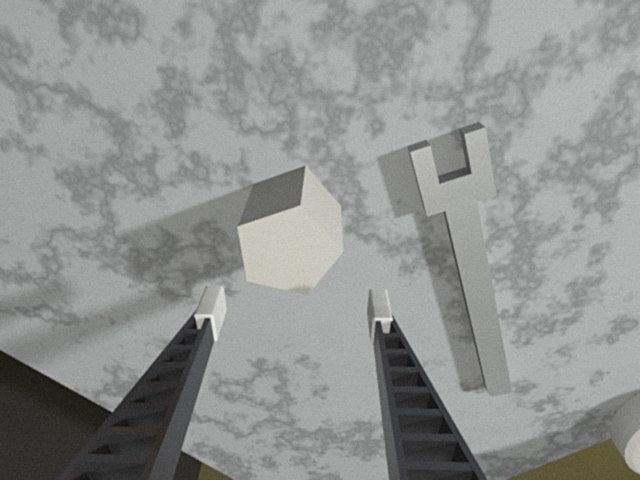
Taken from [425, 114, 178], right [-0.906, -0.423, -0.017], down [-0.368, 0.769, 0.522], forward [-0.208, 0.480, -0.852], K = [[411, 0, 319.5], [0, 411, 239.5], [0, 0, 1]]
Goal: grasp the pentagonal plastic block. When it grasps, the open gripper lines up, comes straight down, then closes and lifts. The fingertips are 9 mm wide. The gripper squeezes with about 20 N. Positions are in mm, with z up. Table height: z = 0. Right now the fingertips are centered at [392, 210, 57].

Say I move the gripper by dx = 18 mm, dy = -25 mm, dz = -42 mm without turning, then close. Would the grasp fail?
Yes.

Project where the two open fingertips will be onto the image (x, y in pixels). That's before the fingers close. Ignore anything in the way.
[223, 180] and [349, 182]

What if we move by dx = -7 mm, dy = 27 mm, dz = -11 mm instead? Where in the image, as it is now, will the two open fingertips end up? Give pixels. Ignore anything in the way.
[227, 331] and [350, 333]
